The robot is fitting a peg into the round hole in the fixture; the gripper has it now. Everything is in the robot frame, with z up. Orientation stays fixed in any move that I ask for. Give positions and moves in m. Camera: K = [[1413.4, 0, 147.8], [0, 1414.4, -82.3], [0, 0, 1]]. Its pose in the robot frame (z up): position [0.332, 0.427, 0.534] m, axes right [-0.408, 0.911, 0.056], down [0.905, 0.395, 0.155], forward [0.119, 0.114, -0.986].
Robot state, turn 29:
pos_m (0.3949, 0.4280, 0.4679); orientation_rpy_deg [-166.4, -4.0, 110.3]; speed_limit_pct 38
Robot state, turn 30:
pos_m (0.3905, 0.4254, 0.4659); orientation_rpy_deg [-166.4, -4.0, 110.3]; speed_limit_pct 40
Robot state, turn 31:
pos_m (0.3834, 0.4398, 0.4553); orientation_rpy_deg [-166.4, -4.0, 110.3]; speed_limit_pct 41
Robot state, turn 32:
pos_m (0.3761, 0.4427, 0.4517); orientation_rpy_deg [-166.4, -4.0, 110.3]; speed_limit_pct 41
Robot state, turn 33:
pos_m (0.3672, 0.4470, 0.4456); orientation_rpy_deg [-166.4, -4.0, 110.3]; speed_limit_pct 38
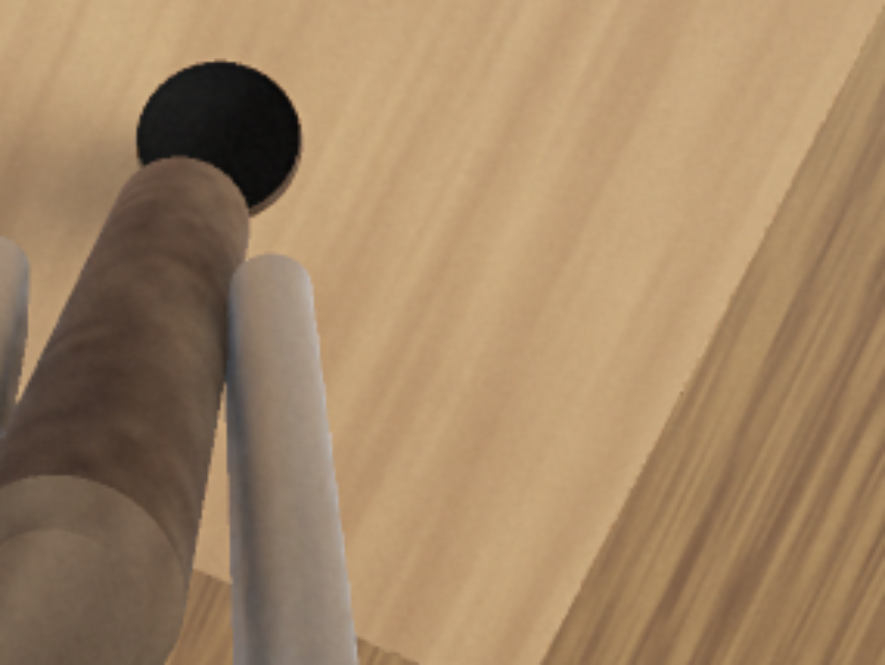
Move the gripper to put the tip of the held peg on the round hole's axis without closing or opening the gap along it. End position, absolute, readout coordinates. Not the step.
(0.3623, 0.4484, 0.4457)
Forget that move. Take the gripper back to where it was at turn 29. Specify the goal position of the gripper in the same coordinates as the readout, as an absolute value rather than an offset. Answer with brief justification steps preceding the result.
Now at (0.3672, 0.4470, 0.4456)
Move by (0.0277, -0.0190, 0.0223)
x: 0.3672 + 0.0277 = 0.3949
y: 0.4470 - 0.0190 = 0.4280
z: 0.4456 + 0.0223 = 0.4679
=> (0.3949, 0.4280, 0.4679)
